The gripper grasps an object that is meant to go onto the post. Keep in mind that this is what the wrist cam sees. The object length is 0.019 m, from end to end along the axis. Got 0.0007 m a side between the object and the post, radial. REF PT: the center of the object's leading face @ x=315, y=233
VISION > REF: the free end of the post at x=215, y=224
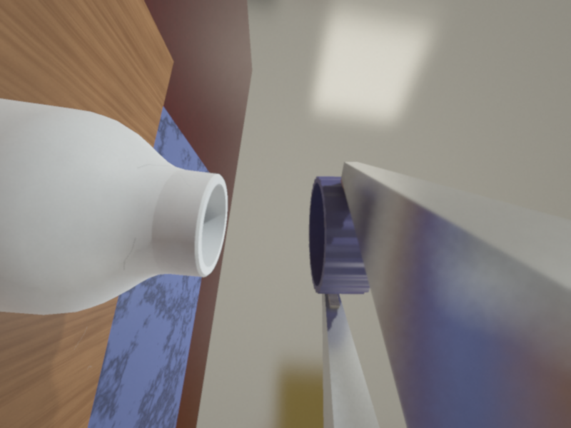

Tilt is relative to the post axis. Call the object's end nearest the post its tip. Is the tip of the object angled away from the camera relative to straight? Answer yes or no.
yes
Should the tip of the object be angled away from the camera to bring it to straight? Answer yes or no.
no
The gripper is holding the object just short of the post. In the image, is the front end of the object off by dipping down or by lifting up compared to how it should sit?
down
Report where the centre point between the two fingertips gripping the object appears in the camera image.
x=335, y=229
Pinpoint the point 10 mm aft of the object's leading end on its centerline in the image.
x=336, y=233
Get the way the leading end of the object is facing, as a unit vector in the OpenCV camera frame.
[-1.00, -0.01, 0.00]
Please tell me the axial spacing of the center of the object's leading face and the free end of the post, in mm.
45.1
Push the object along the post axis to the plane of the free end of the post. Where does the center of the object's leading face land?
x=216, y=222
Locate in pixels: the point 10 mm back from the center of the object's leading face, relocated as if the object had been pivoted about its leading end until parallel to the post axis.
x=336, y=235
